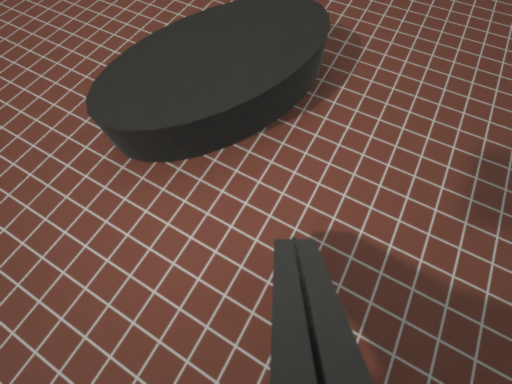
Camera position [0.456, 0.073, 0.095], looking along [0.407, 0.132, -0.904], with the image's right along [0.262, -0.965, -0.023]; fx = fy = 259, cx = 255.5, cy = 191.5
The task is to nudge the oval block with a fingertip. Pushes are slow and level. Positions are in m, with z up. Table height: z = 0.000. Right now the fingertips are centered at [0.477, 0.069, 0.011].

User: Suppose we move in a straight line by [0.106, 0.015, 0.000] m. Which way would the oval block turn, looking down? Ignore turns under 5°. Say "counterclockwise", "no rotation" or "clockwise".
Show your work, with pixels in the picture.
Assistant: The push goes from [293, 247] to [307, 36].
In the picture, it goes mostly up.
The center of mass is at [221, 73].
The push's line passes right of the center of mass.
Pushing up, right of the center of mass, turns it counterclockwise.
Answer: counterclockwise

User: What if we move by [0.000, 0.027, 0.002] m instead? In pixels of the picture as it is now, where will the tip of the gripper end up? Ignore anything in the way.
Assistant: [213, 225]

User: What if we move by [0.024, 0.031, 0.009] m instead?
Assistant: [221, 153]

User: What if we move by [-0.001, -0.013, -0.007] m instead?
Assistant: [327, 263]

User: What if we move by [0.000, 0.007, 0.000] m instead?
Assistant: [273, 242]
